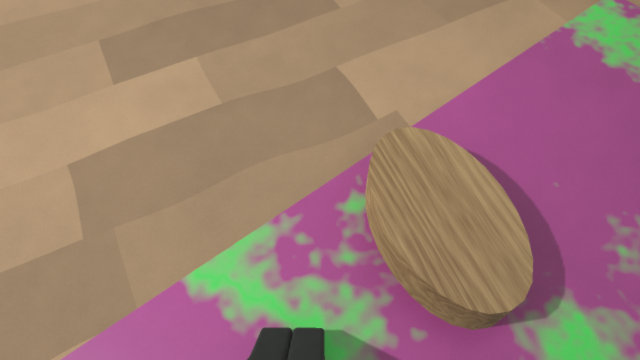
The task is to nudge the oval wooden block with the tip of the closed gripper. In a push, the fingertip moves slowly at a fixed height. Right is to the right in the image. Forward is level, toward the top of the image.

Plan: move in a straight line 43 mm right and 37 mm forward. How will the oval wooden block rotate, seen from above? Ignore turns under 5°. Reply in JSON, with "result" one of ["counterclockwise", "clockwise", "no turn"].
{"result": "no turn"}
